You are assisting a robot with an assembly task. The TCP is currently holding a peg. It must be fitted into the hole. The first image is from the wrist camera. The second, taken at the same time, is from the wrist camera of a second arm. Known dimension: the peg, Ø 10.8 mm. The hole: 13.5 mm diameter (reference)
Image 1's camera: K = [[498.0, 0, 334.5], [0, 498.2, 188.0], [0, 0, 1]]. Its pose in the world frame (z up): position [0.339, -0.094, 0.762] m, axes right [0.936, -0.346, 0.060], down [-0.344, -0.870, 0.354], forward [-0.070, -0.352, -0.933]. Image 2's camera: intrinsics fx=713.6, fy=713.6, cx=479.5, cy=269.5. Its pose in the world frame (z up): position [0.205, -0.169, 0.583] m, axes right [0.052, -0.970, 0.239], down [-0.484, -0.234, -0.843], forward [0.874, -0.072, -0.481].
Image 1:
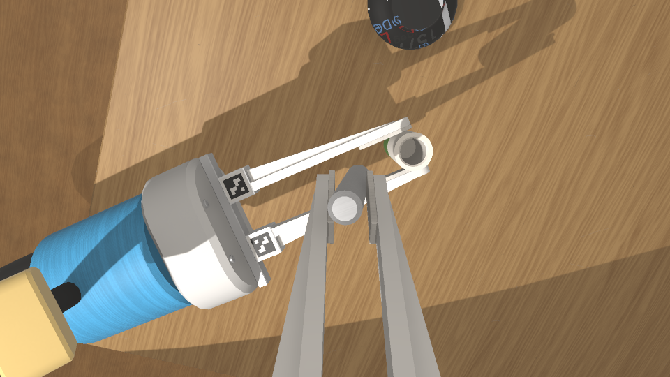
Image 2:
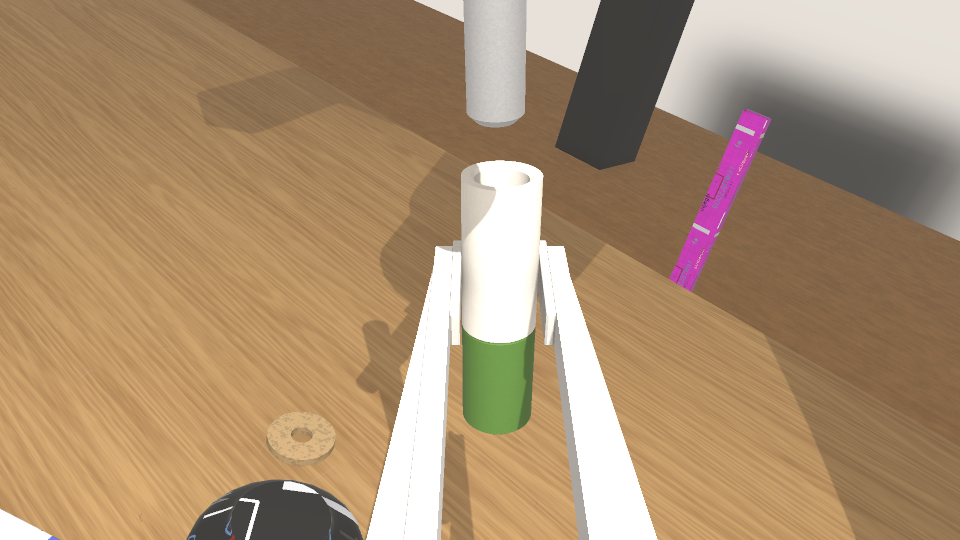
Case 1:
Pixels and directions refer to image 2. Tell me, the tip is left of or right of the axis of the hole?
Left
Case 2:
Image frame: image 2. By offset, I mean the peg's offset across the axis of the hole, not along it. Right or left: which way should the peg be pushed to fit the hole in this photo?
It should be pushed to the right.
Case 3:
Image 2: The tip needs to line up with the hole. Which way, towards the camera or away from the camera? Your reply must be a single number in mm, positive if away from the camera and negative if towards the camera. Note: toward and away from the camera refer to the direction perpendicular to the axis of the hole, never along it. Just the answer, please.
30.0
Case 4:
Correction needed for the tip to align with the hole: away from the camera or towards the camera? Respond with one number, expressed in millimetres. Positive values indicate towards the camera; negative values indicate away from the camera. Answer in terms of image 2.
-30.0
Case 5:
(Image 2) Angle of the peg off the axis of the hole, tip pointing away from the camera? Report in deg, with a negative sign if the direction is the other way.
4
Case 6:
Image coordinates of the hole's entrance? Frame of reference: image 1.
(413, 151)
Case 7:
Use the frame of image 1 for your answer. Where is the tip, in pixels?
(358, 175)
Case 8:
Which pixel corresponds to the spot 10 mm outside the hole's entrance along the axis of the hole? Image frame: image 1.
(416, 153)
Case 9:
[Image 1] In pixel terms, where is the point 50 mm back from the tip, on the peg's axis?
(351, 192)
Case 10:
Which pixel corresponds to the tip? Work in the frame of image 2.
(495, 119)
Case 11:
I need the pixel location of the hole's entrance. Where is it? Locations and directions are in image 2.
(501, 175)
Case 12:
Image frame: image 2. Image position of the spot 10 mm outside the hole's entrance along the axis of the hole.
(502, 134)
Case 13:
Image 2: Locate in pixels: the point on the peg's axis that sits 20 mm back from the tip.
(494, 8)
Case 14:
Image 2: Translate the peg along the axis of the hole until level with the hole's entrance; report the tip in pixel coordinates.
(494, 229)
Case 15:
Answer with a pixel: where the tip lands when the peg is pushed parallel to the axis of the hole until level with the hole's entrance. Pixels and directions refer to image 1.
(357, 170)
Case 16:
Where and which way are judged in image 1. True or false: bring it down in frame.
False
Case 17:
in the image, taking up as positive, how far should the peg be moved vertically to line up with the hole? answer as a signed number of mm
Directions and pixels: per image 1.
+9.7 mm
